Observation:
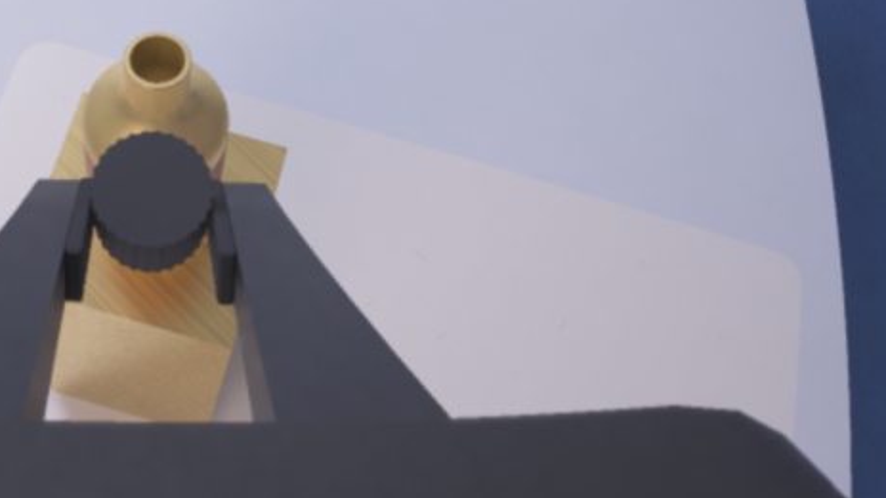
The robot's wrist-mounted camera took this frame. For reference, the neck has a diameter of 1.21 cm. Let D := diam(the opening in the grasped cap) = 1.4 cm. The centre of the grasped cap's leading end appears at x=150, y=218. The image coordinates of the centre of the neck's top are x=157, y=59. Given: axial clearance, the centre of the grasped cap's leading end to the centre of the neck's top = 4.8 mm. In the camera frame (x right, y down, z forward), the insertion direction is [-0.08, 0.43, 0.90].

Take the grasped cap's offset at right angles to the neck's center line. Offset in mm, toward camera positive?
32.1 mm
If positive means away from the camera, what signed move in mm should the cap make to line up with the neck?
+32.1 mm
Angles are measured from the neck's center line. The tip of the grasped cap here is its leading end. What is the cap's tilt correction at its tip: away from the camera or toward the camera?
The tip needs 5° toward the camera.
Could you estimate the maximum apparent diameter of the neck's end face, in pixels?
69 px
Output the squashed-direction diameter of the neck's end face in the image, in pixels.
58 px
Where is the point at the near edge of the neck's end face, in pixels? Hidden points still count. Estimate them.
x=156, y=89
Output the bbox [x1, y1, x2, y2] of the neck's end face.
[122, 30, 191, 88]
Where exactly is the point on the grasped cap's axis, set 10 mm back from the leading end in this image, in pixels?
x=151, y=197
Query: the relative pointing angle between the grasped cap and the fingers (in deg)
38°
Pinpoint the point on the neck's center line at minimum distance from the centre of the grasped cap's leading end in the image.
x=157, y=44
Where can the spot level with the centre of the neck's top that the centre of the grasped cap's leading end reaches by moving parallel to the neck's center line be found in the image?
x=150, y=229
